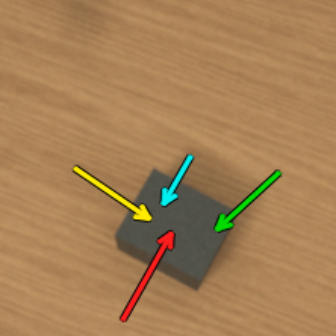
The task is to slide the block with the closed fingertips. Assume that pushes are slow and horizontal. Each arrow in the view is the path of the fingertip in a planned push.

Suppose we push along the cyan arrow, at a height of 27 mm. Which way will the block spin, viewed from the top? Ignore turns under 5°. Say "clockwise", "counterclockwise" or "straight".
counterclockwise

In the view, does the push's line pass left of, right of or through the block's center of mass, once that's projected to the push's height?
Left of it

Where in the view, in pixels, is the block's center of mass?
(175, 231)

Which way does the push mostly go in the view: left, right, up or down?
down

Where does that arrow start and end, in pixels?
From (190, 157) to (164, 203)
